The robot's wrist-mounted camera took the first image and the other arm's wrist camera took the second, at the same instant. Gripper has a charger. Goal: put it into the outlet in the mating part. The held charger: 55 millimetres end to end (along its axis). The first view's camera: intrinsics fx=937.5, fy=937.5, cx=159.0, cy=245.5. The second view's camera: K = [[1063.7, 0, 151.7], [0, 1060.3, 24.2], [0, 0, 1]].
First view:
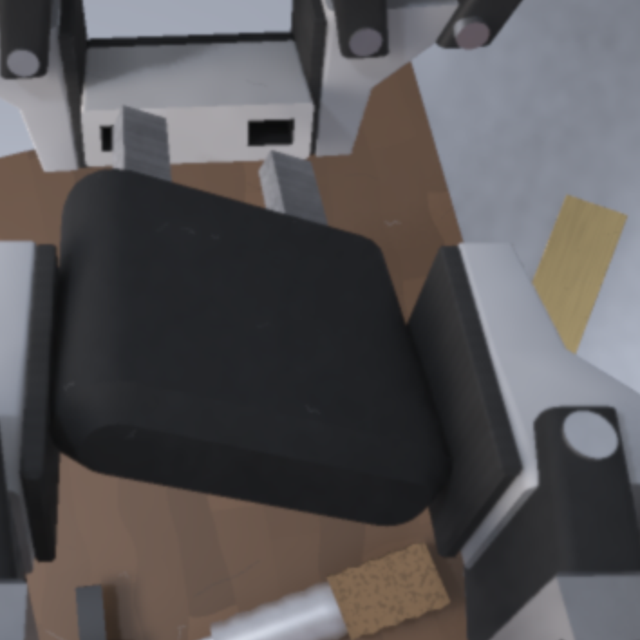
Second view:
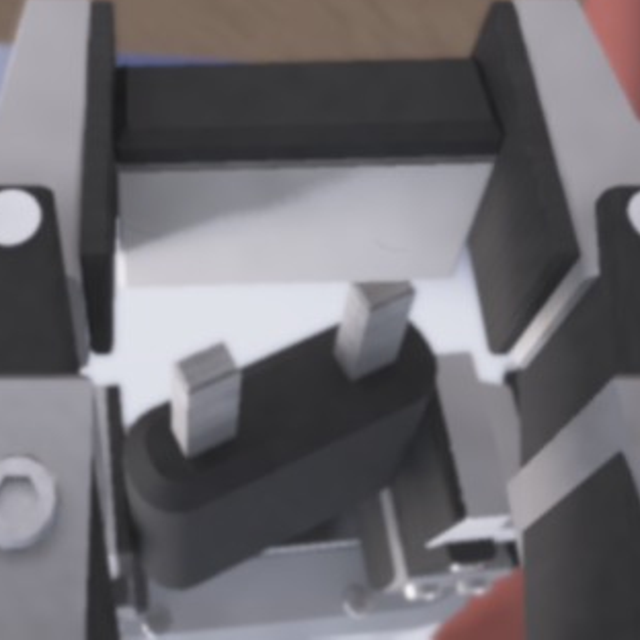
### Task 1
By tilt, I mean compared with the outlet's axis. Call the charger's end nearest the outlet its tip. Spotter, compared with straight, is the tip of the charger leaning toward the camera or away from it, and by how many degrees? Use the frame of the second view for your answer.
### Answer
Toward the camera, 2.4°

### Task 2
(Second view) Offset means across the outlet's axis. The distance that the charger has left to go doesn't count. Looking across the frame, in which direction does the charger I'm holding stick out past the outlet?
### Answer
To the right.

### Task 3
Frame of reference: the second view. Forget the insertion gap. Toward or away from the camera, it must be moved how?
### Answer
Away from the camera
